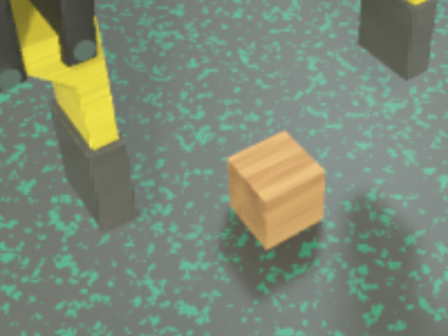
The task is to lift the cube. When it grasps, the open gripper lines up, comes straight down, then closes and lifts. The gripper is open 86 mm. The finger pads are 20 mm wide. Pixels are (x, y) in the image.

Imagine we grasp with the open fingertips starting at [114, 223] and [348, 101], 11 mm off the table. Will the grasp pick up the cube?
Yes.
